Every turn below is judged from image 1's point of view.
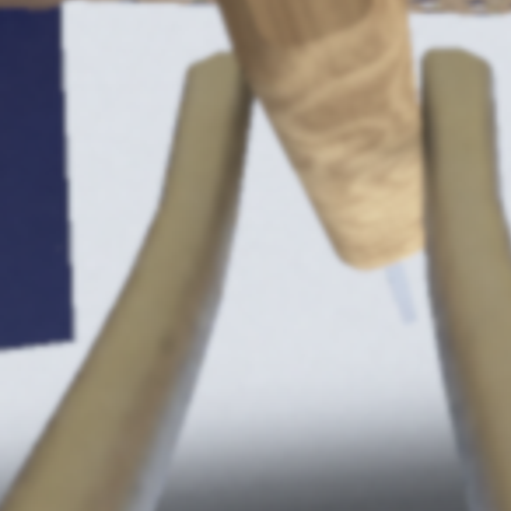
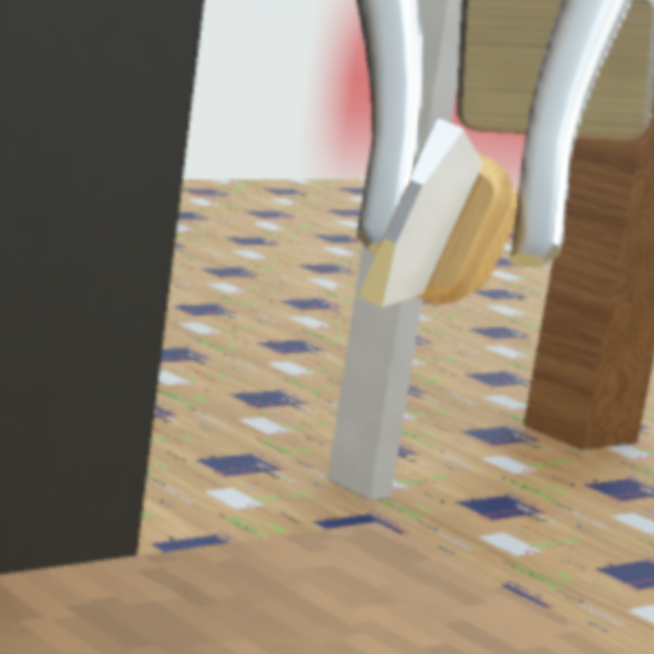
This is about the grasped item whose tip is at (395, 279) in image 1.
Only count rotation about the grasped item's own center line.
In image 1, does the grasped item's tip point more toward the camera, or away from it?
away

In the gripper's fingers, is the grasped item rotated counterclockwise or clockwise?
counterclockwise

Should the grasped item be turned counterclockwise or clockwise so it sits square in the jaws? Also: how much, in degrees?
19 degrees clockwise
